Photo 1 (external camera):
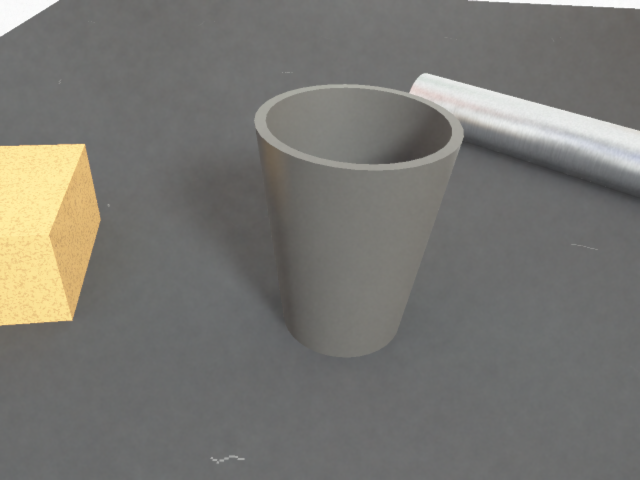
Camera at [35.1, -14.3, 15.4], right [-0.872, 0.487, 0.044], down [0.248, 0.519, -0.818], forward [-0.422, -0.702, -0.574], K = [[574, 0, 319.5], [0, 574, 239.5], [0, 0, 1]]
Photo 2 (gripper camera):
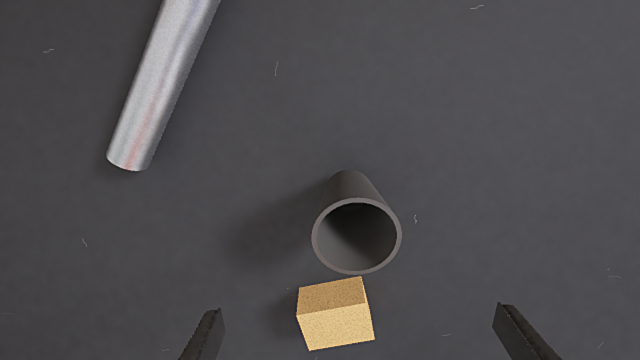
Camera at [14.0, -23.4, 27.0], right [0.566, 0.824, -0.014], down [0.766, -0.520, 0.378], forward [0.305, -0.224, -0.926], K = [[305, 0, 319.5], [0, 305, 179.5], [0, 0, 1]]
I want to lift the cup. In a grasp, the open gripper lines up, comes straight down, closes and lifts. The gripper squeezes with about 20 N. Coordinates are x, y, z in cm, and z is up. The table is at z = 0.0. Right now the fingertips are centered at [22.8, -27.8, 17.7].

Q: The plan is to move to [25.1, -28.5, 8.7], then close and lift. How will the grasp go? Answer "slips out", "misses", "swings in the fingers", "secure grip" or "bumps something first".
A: misses
